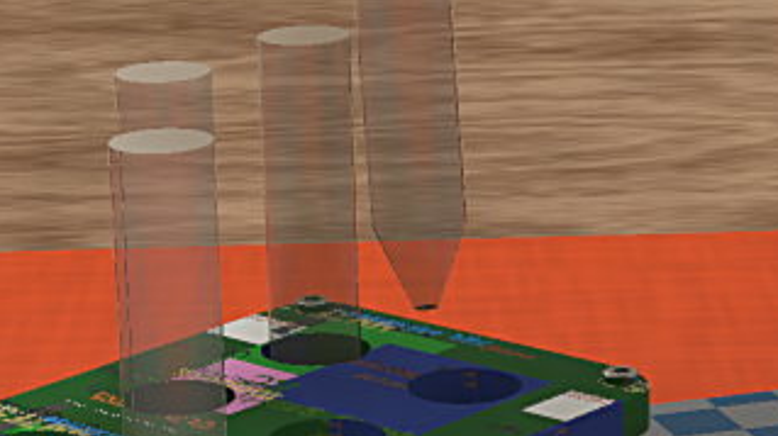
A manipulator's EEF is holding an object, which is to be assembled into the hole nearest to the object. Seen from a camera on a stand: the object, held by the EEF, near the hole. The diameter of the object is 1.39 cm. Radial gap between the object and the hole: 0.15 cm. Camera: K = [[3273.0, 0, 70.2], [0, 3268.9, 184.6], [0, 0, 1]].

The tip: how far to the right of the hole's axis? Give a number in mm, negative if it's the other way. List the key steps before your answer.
Tip at [426, 307], hole at [464, 385]
Gap along the axis ≈ 11.3 mm
Pushed straight in, it lands at [428, 380]
Its miss has a component of 35.9 px to the left
Scale that way ≈ 6.82 px/mm
Offset = 35.9 / 6.82 = 5.3 mm
Answer: -5.3
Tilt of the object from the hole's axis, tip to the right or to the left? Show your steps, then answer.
Tip at [426, 307]
30 mm back along its center line: [410, 107]
If it were straight, that would be at [420, 109]
The difference has a component of 9.9 px to the left
At about 6.93 px/mm, that's 9.9 / 6.93 = 1.4 mm
Its upper end leans asin(1.4 / 30) = 3° that way, so its tip points to the right
Answer: Right
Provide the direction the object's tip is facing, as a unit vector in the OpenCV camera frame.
[0.09, 0.98, 0.18]
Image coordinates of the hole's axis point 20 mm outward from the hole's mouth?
[460, 255]
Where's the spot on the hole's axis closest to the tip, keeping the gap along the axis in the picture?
[462, 312]
